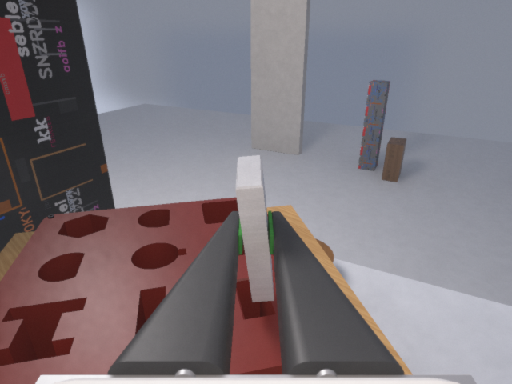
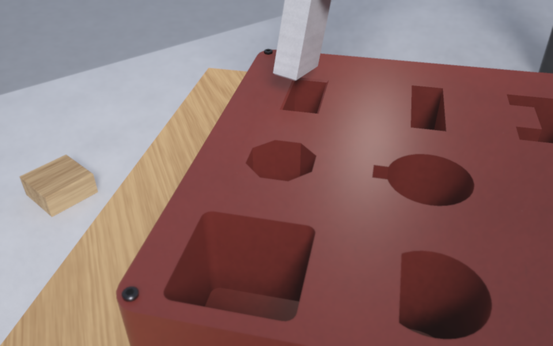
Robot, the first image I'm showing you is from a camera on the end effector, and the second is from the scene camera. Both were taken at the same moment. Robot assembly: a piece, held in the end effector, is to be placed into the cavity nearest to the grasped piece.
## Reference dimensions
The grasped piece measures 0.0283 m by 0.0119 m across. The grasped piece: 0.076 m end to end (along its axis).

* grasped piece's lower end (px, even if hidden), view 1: (262, 282)
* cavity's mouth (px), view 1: (253, 296)
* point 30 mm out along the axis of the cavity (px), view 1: (252, 253)
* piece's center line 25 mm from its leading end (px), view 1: (259, 250)
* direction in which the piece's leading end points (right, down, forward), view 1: [0.09, 0.82, 0.56]
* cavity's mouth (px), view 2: (305, 94)
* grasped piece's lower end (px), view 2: (296, 71)
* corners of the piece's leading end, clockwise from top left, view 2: (274, 74), (296, 62), (315, 67), (295, 80)
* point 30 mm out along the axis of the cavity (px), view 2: (307, 35)
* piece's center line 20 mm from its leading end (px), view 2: (303, 30)
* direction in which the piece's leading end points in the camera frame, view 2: [-0.15, 0.86, 0.49]
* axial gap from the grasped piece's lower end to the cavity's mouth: 11.0 mm
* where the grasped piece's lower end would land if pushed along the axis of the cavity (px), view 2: (295, 91)
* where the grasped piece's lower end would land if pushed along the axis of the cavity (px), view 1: (262, 296)
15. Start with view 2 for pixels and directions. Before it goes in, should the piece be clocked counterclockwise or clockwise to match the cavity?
counterclockwise
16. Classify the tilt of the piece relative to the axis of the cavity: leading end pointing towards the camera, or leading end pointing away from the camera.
towards
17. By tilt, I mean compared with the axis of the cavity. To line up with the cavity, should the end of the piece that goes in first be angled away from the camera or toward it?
away
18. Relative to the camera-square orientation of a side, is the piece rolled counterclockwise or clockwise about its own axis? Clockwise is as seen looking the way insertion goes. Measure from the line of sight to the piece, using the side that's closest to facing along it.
clockwise
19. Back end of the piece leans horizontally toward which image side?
Right
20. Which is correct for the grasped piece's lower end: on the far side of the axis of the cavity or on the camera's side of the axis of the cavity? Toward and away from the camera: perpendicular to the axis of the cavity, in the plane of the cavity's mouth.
far side
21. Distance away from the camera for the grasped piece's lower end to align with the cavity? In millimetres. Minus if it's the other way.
-2.9
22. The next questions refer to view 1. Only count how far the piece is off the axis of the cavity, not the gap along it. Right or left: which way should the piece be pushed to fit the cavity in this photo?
It should be pushed to the left.
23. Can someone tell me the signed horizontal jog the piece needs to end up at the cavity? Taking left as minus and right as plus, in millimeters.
-5.6 mm
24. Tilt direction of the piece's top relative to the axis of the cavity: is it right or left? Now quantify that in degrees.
5 degrees left
